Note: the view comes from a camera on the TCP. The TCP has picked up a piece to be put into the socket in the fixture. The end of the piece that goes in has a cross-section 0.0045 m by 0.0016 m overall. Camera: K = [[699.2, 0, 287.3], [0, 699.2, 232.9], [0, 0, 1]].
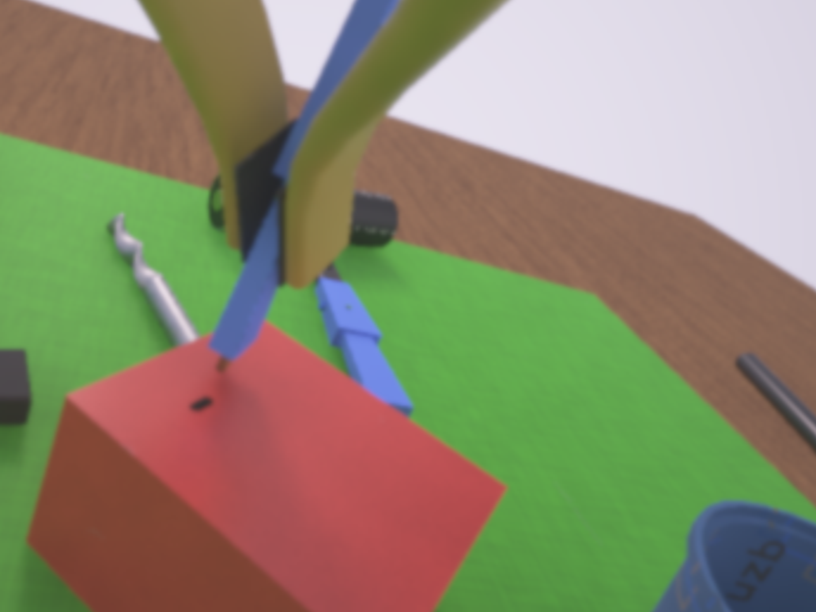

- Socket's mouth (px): (201, 404)
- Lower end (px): (222, 366)
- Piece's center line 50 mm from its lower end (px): (347, 78)
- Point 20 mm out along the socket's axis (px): (242, 293)
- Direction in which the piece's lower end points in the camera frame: [-0.39, 0.89, 0.26]
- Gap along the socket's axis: 1 mm
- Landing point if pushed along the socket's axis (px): (220, 372)
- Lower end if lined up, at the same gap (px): (204, 397)
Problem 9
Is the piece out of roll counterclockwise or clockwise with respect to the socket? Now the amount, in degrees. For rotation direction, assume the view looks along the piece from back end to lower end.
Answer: Hard to tell from this view: probably between 11 degrees clockwise and 19 degrees counterclockwise. A closer look or another angle would help.
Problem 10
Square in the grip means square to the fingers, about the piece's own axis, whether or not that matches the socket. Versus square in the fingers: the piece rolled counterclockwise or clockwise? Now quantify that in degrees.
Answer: Unclear from this view: probably between 8 degrees clockwise and 23 degrees counterclockwise. I'd look again from closer, or from another side.
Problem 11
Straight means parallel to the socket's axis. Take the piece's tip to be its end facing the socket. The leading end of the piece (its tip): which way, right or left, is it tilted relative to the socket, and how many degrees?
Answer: Left, 3°
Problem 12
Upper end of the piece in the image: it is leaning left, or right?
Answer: right
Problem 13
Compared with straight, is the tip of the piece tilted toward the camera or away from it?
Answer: The tip is tilted 7° toward the camera.
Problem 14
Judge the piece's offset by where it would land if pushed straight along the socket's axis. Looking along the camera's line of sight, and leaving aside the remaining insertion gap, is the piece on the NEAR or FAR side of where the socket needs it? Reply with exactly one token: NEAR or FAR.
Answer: FAR
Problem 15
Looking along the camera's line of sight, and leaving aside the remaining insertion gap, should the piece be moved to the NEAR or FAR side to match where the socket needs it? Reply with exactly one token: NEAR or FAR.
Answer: NEAR
